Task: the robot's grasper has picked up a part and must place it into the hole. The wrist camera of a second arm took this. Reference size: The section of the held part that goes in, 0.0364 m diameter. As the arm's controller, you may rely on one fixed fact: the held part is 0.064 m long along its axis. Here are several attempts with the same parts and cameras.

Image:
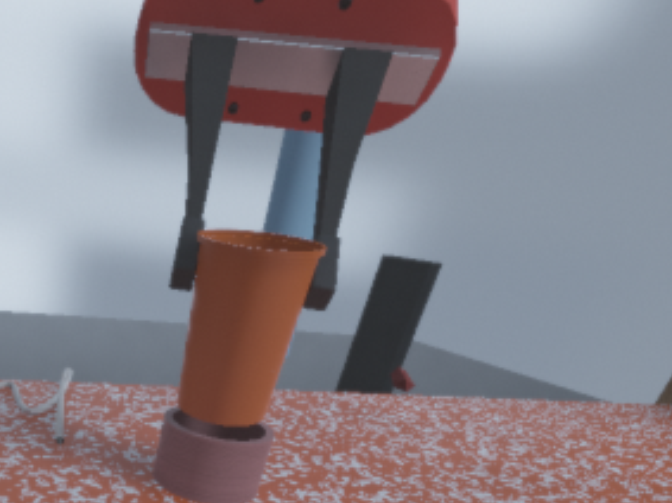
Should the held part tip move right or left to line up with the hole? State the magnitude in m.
right, 0.0009 m
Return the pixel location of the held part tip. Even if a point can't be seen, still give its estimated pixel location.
[220, 407]
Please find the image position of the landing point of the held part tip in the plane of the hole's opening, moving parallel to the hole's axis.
[216, 424]

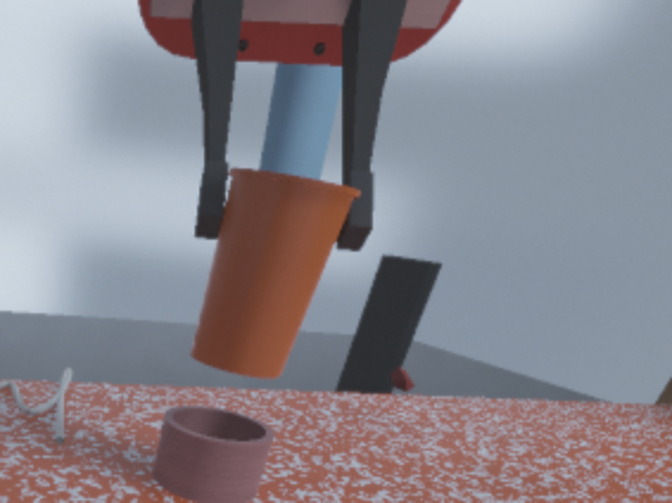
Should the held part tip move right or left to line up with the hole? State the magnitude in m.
left, 0.0005 m
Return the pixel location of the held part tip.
[235, 363]
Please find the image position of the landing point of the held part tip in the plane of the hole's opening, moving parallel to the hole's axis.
[219, 426]

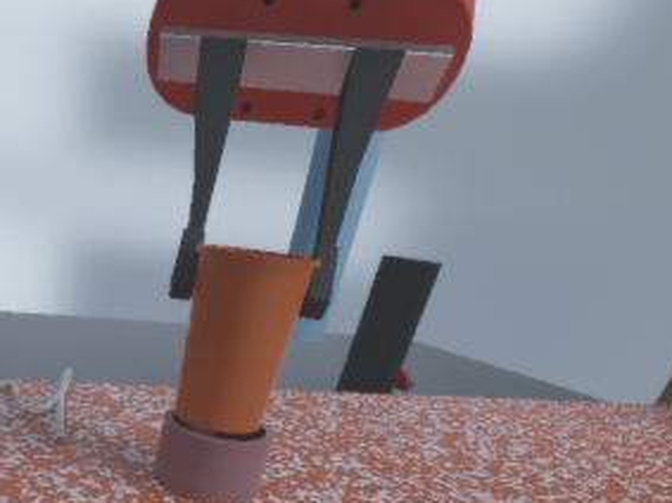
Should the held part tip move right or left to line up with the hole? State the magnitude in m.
right, 0.0014 m
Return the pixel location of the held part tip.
[216, 417]
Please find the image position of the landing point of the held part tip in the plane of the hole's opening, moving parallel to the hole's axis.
[214, 424]

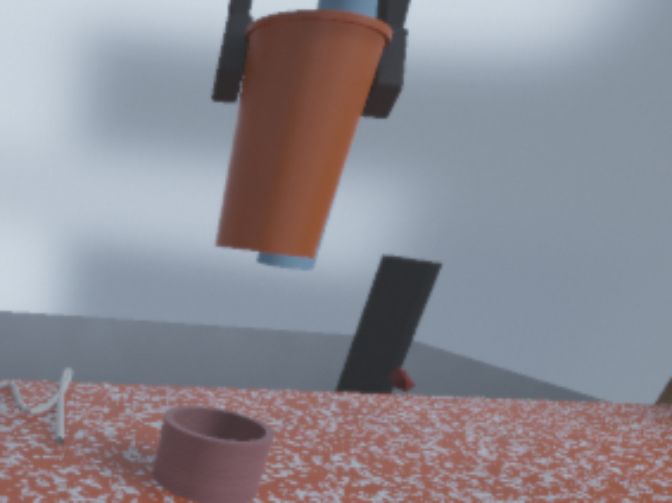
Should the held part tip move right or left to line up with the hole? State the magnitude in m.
left, 0.0006 m
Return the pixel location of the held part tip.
[263, 252]
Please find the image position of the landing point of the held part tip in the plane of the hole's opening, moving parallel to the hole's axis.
[220, 423]

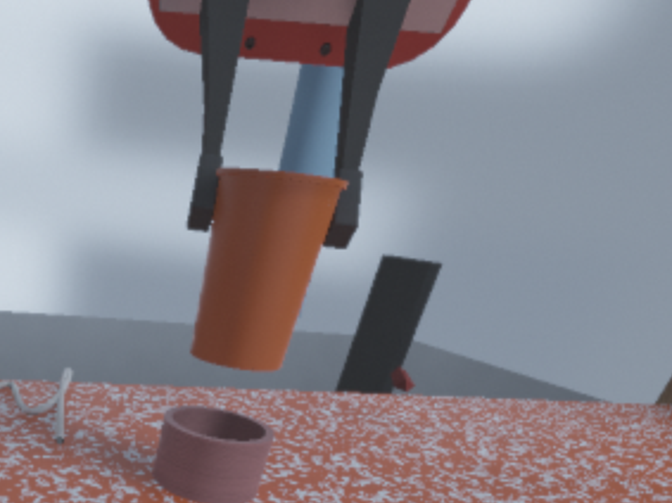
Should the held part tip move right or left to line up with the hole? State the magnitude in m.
0.0000 m
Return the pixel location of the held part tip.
[234, 358]
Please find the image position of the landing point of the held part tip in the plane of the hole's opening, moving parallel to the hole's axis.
[218, 423]

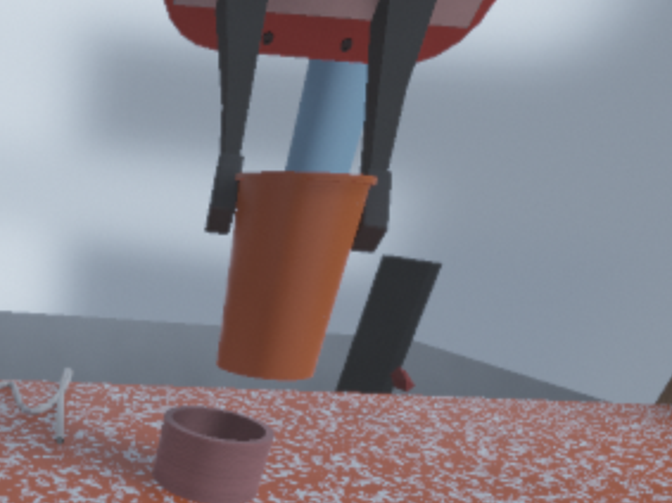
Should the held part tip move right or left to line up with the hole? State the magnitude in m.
left, 0.0118 m
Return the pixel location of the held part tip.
[263, 368]
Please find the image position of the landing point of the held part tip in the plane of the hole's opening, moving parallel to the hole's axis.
[245, 435]

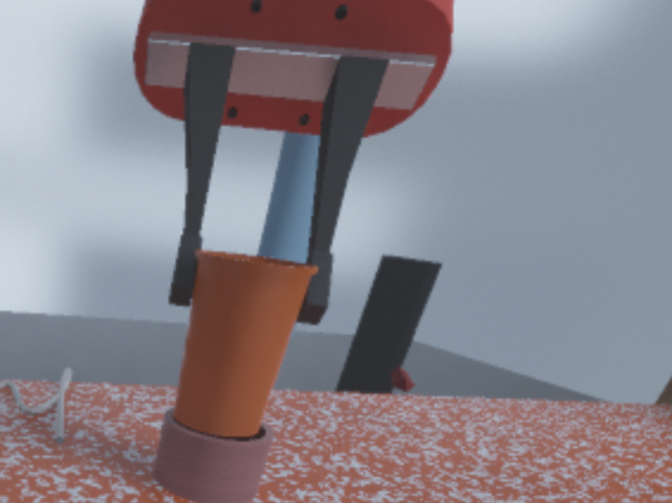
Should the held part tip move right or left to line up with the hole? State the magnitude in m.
right, 0.0015 m
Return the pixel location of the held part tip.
[215, 421]
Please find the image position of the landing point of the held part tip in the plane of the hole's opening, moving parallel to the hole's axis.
[215, 422]
